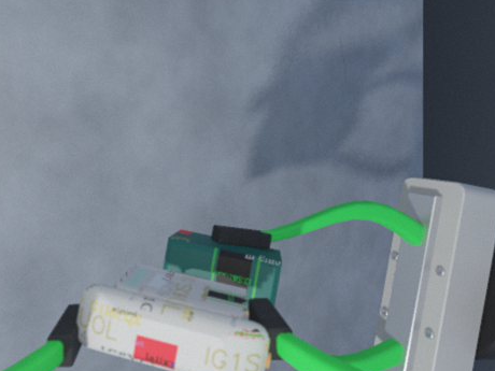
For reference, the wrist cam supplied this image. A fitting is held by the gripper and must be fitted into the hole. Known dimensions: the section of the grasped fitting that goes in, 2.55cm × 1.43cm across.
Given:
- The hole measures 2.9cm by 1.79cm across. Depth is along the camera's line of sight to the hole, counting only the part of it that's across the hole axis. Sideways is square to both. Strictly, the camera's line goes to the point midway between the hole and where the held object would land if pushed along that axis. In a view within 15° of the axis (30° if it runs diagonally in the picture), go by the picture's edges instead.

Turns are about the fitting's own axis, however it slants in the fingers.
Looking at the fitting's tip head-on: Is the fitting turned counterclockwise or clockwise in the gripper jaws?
counterclockwise
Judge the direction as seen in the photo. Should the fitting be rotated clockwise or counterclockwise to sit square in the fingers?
counterclockwise
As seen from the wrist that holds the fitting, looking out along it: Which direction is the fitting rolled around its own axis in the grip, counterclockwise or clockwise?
clockwise
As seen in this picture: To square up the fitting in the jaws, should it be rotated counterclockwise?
yes
